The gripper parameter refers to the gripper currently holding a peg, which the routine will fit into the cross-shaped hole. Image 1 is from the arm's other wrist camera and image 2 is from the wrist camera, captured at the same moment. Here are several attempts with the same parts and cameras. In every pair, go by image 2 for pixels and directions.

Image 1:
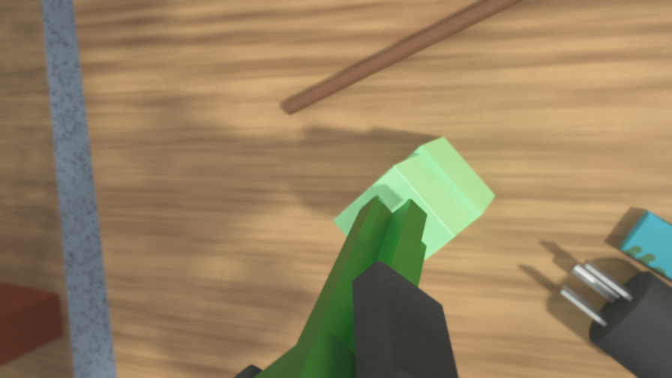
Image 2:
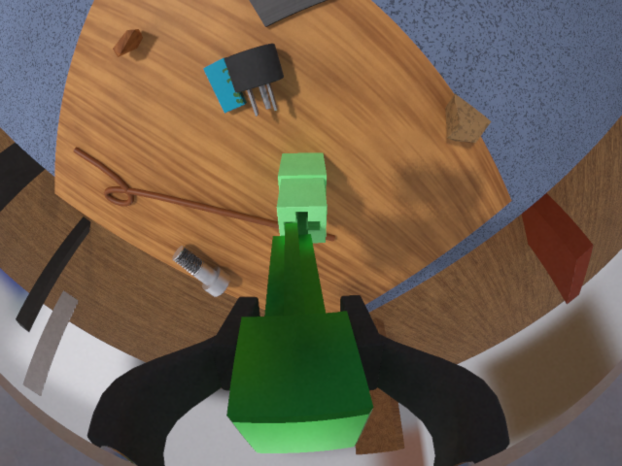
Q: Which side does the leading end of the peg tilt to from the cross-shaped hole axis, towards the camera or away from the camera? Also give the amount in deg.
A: Away, 16°
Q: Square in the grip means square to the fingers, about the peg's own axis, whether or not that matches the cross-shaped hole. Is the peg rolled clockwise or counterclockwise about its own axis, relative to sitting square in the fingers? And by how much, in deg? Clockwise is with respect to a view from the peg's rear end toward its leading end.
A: Counterclockwise, 1°
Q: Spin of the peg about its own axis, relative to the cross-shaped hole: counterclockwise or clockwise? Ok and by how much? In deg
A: 0°
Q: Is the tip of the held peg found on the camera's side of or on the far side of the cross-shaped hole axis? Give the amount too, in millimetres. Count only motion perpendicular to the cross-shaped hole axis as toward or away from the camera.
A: Camera's side, 0.1 mm
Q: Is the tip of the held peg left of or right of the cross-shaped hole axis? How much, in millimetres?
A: Left, 5.5 mm
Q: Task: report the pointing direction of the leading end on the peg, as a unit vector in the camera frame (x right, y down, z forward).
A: [-0.08, -0.43, 0.90]

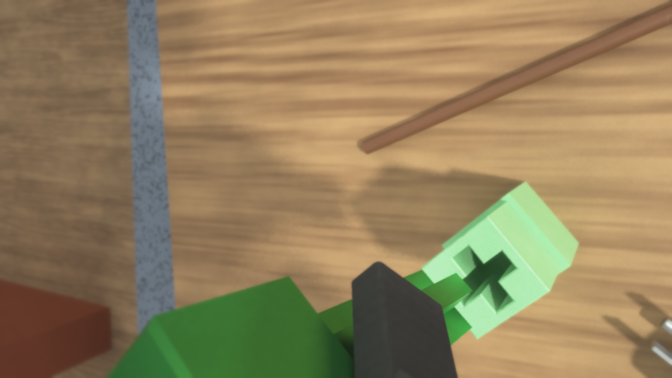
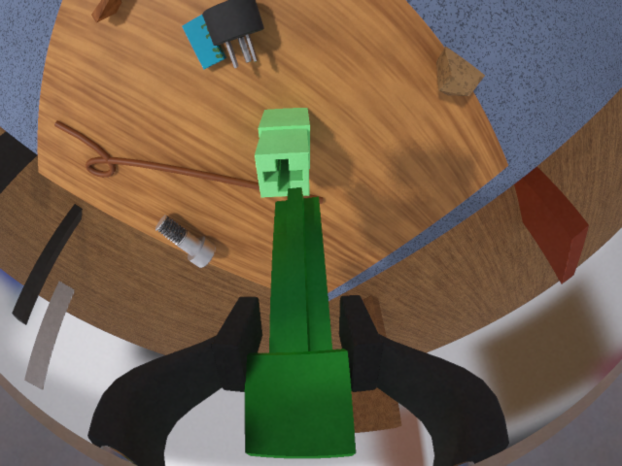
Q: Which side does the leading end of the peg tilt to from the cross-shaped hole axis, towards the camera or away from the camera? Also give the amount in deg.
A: Towards, 6°
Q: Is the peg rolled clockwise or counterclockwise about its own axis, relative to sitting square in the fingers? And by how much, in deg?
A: Counterclockwise, 6°
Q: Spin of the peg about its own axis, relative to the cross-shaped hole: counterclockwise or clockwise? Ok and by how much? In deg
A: Counterclockwise, 6°
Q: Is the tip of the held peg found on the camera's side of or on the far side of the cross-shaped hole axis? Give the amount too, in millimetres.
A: Far side, 2.1 mm
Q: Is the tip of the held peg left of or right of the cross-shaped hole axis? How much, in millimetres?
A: Right, 7.5 mm
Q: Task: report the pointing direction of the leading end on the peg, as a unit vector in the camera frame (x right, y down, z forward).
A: [-0.05, -0.79, 0.62]

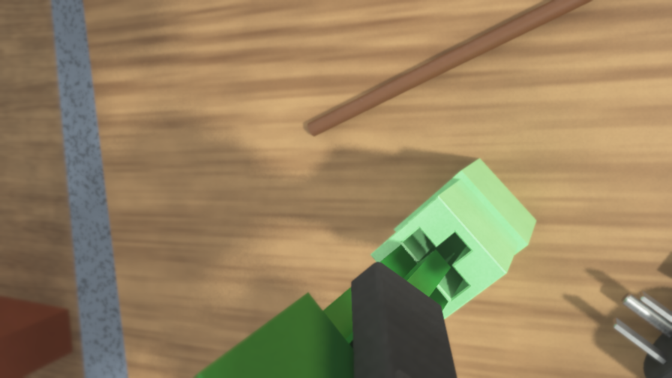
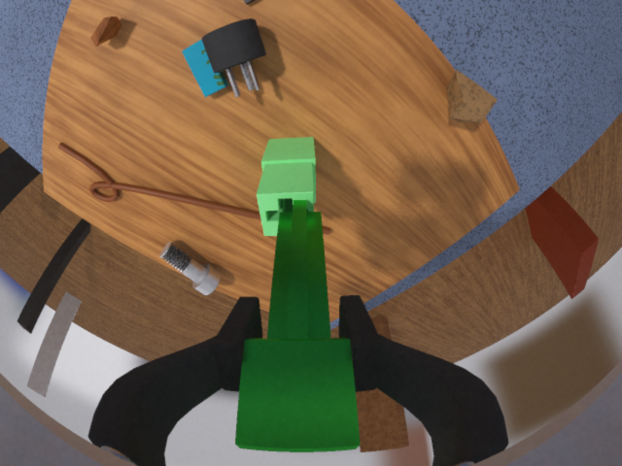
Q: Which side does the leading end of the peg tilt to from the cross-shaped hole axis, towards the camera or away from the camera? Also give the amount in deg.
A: 0°
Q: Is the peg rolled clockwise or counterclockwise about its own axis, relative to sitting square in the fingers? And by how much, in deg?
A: 0°
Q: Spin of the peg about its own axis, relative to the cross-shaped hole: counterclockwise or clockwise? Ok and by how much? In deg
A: Clockwise, 1°
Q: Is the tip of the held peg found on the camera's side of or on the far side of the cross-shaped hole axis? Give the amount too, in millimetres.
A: Camera's side, 0.7 mm
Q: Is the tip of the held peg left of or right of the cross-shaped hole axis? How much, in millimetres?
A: Right, 6.8 mm
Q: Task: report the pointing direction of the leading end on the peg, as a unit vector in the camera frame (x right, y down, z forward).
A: [-0.02, -0.67, 0.74]

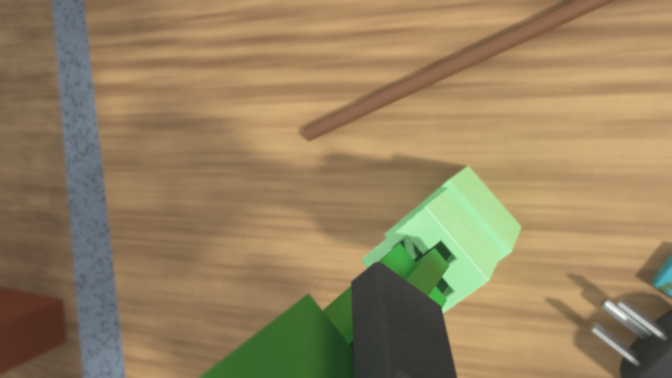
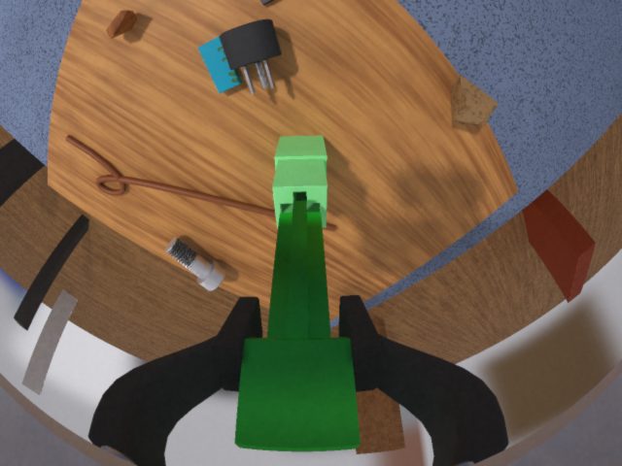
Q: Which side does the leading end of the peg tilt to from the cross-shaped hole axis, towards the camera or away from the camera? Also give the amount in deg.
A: 0°
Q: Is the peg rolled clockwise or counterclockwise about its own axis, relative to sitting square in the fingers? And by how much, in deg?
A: 0°
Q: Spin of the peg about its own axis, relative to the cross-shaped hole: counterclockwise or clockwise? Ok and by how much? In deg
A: 0°
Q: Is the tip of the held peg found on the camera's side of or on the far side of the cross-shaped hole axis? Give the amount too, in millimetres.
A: 0.0 mm
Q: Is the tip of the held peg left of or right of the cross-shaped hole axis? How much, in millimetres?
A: 0.0 mm
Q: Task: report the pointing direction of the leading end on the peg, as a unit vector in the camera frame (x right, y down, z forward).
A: [-0.02, -0.66, 0.75]

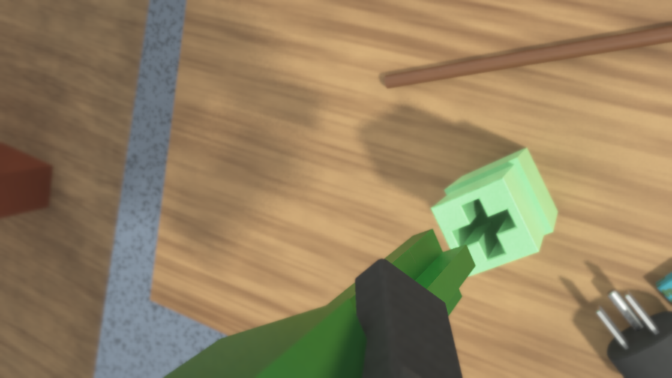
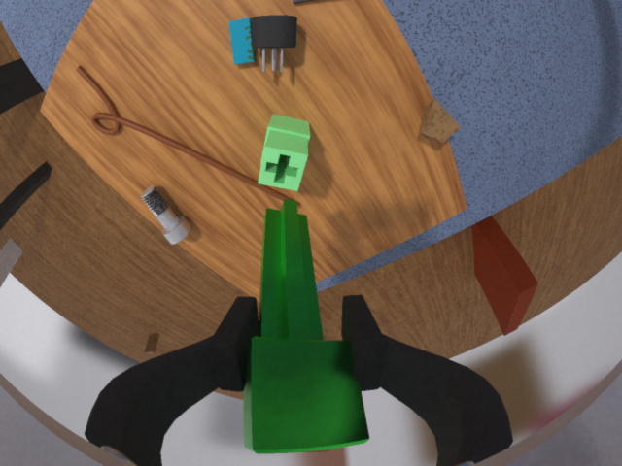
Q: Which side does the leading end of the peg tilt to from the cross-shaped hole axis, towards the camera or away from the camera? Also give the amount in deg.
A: 0°
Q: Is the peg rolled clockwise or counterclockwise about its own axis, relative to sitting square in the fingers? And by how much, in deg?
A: Clockwise, 18°
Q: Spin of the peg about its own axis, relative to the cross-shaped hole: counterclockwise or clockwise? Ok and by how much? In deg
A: Clockwise, 2°
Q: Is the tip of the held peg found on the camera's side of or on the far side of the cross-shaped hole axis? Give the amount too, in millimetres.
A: Far side, 2.7 mm
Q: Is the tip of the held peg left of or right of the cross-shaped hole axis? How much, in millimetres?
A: Right, 4.2 mm
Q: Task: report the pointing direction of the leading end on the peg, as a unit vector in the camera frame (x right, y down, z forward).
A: [-0.10, -0.67, 0.73]

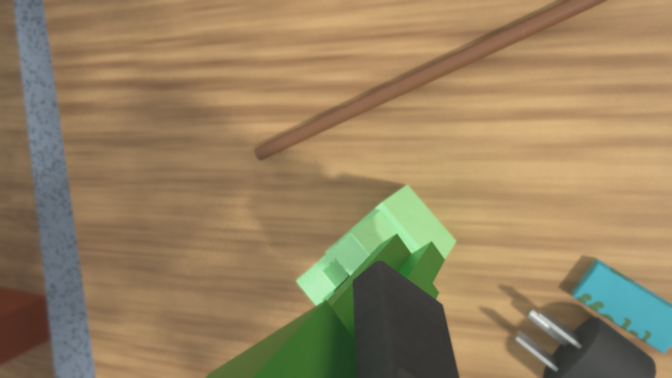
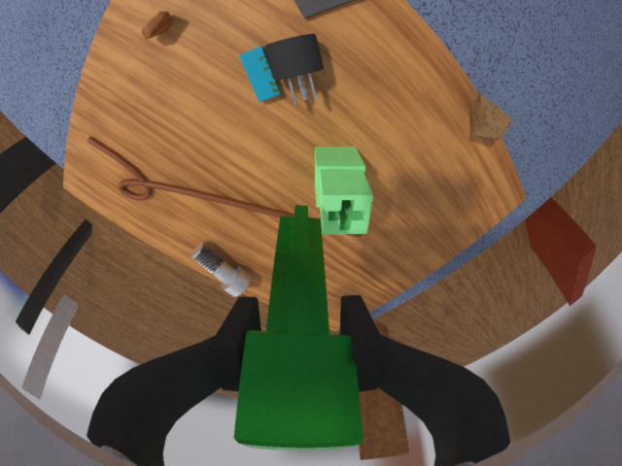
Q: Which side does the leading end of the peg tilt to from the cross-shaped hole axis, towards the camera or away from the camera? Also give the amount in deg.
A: Away, 2°
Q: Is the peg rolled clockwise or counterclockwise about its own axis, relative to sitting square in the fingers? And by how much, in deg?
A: Clockwise, 6°
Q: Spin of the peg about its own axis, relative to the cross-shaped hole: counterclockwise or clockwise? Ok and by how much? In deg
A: Clockwise, 6°
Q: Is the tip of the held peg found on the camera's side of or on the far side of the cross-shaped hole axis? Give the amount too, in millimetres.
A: Camera's side, 8.0 mm
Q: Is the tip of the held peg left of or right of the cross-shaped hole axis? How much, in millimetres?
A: Left, 25.2 mm
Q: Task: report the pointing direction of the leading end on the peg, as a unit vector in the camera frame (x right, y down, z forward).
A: [-0.02, -0.62, 0.79]
